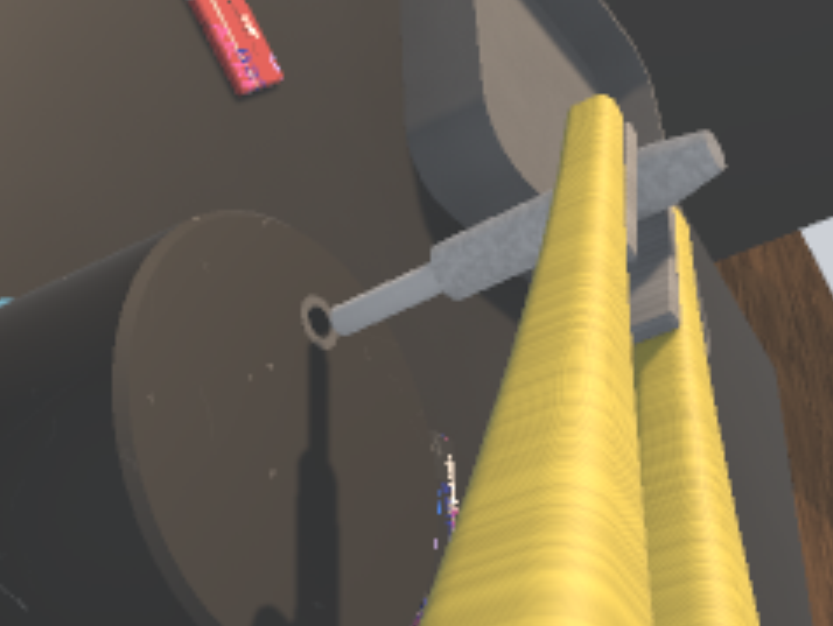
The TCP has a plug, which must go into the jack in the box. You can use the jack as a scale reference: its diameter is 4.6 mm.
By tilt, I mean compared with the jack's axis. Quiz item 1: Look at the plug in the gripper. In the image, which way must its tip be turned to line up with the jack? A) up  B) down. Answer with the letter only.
A

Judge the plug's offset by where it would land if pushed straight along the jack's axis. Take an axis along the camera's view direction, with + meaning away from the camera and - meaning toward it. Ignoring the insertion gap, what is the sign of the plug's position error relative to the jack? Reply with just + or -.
-

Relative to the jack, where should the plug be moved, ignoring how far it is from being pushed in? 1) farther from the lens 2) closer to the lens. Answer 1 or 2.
1

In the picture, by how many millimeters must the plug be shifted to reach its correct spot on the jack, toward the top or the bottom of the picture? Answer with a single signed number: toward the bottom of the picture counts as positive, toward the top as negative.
-1.0 mm

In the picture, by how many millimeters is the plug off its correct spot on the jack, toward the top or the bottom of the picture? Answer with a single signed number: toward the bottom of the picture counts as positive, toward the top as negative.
+1.0 mm

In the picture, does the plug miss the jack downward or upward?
It misses downward in the picture.

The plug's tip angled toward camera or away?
away
